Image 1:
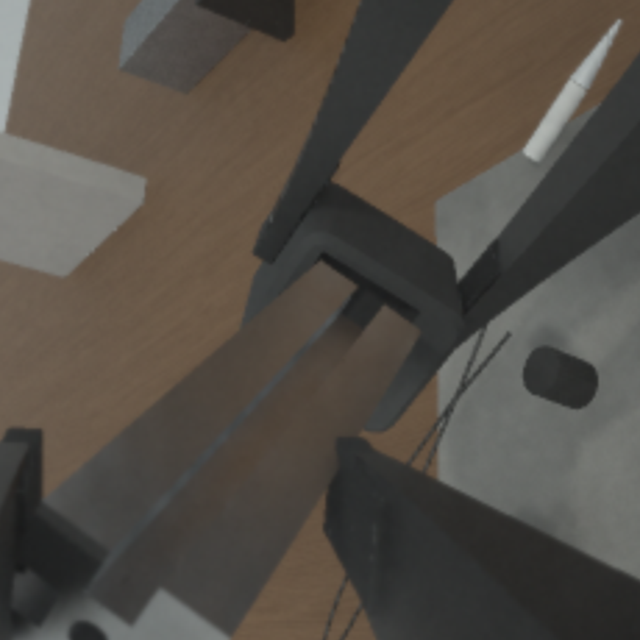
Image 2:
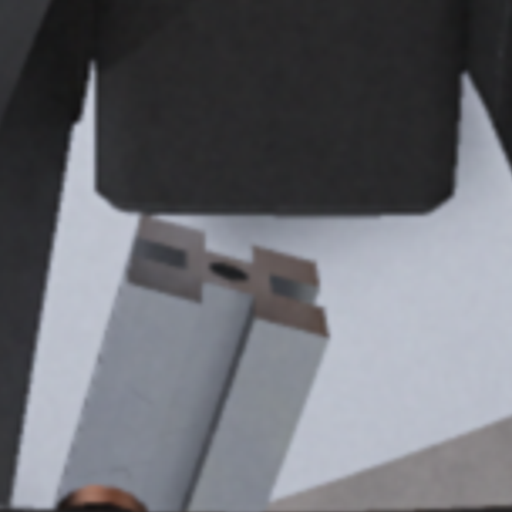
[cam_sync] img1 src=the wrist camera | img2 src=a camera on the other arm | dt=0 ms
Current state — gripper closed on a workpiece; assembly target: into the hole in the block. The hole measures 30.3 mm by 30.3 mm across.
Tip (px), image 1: (339, 342)
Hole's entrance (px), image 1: (340, 325)
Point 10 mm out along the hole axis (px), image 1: (339, 342)
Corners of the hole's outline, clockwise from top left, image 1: (322, 250), (421, 311), (357, 394), (262, 338)
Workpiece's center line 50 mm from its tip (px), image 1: (280, 414)
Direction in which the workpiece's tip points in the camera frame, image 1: [0.43, -0.40, 0.81]
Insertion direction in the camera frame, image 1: [0.21, -0.56, 0.80]
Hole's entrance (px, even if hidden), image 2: (238, 175)
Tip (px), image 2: (228, 272)
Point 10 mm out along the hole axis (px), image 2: (236, 237)
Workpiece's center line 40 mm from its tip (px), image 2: (157, 485)
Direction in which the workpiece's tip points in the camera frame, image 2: [0.28, -0.95, -0.13]
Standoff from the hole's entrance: 14.9 mm
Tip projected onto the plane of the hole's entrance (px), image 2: (231, 180)
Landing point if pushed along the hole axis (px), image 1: (341, 316)
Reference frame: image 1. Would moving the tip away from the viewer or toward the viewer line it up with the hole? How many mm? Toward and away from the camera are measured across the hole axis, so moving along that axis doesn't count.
Away, 2.5 mm
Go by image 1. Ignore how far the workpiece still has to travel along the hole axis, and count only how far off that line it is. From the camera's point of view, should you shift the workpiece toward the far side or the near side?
The far side
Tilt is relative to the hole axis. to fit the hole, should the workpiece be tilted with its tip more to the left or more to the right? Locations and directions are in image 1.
left
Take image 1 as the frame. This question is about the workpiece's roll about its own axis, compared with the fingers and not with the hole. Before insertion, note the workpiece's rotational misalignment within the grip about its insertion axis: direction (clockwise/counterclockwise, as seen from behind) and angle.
Clockwise, 26°
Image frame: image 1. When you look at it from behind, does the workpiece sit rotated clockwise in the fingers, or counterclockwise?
clockwise
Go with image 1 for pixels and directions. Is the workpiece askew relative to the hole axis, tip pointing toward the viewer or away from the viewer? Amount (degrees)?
Away, 9 degrees
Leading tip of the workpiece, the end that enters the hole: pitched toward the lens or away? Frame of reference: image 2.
Away
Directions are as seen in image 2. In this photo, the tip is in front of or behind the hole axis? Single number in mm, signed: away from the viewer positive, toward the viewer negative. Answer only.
-2.2
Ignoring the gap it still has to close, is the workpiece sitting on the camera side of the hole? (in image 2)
Yes
